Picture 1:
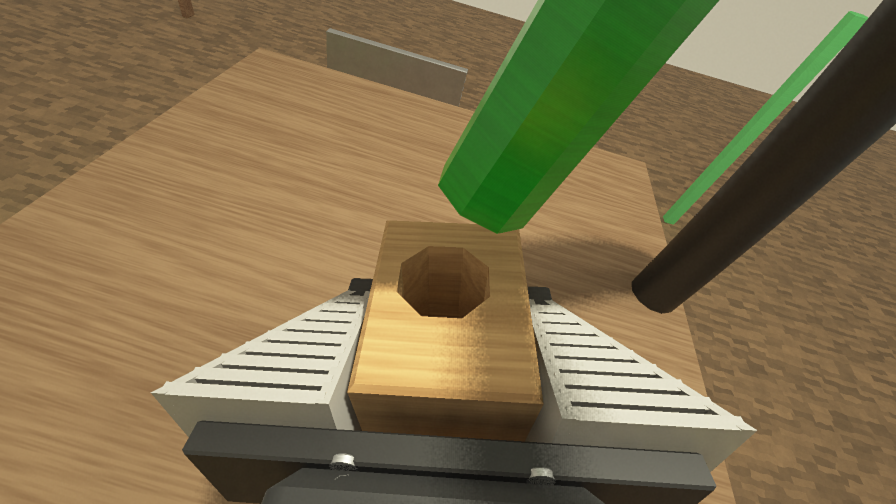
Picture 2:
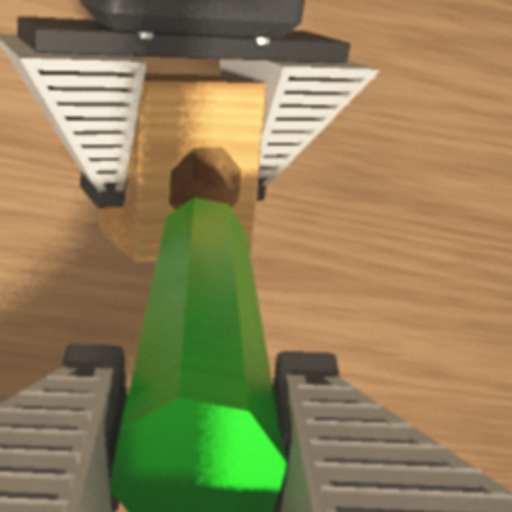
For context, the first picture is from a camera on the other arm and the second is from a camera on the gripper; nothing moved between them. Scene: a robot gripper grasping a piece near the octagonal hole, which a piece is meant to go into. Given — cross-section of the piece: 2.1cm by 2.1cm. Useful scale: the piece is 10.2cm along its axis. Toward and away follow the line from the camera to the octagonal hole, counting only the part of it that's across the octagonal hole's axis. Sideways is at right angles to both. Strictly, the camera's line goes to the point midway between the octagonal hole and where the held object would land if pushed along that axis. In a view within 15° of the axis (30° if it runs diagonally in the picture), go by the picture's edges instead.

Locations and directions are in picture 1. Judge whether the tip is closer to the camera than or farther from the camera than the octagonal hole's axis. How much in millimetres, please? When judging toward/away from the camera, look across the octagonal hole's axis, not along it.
10.5 mm farther
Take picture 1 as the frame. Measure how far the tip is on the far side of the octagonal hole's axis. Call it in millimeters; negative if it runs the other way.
10.5
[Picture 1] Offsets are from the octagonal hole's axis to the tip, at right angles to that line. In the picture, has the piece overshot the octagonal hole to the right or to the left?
It has overshot to the right.
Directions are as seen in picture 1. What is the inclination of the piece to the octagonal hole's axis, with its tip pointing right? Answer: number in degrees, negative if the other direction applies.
-25
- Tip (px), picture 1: [482, 196]
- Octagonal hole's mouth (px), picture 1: [444, 279]
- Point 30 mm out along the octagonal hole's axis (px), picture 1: [446, 174]
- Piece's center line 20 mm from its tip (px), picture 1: [535, 120]
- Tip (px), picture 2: [202, 239]
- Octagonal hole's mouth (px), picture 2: [205, 186]
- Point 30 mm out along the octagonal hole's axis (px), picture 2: [256, 211]
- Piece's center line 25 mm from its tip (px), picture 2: [202, 272]
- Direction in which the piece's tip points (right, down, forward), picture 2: [0.06, -0.34, 0.94]
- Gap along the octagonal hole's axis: 17.3 mm
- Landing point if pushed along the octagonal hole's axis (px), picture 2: [177, 222]
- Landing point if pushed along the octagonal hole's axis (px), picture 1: [476, 249]
